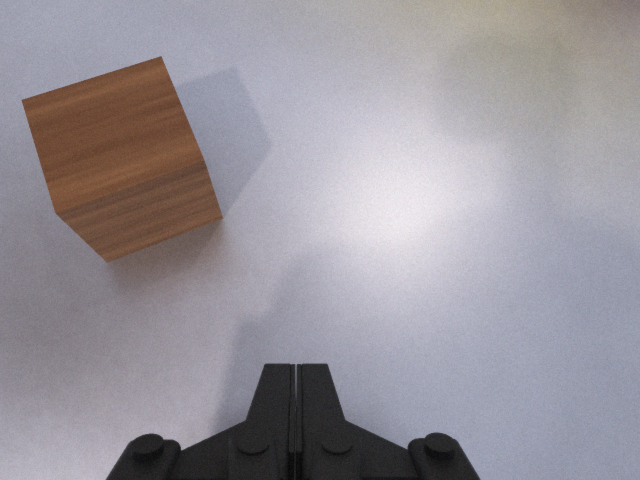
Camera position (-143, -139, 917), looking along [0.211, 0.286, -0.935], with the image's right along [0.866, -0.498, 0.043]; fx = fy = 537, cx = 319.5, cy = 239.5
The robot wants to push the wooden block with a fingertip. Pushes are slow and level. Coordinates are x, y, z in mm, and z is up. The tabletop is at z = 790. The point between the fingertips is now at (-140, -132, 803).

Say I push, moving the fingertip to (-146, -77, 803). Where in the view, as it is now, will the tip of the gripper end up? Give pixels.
(156, 201)

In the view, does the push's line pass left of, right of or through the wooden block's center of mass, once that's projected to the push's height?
Through it

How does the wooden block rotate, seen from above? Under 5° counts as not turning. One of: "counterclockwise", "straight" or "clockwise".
straight

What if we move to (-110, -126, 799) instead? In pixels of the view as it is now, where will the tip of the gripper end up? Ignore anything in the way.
(396, 310)

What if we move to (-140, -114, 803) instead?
(255, 327)

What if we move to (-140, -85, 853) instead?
(132, 72)
